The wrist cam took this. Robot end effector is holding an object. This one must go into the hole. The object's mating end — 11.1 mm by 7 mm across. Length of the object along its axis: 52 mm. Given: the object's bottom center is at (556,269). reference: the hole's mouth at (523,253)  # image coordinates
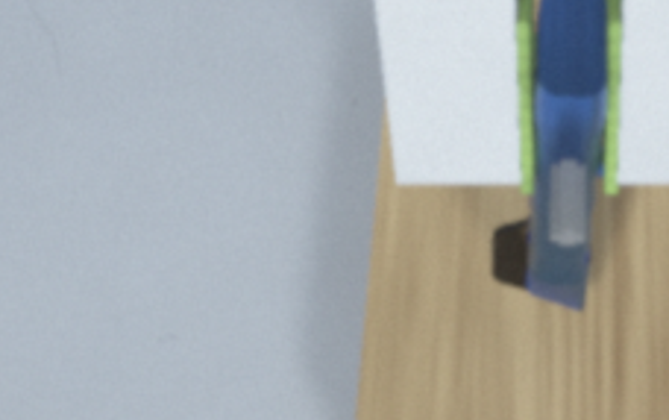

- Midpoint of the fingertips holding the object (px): (569,137)
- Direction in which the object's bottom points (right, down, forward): [-0.04, 0.52, 0.85]
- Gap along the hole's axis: 0.54 cm
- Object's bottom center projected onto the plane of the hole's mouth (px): (556,291)
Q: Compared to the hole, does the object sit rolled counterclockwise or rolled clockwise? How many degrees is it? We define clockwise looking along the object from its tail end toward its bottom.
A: 0.0 degrees
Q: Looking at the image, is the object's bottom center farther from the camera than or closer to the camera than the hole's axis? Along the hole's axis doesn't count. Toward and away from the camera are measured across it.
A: Closer
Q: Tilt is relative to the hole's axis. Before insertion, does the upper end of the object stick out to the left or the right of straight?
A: right
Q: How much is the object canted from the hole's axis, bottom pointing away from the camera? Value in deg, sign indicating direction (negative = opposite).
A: 6.6
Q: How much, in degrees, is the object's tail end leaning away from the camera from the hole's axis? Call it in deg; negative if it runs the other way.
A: -6.6
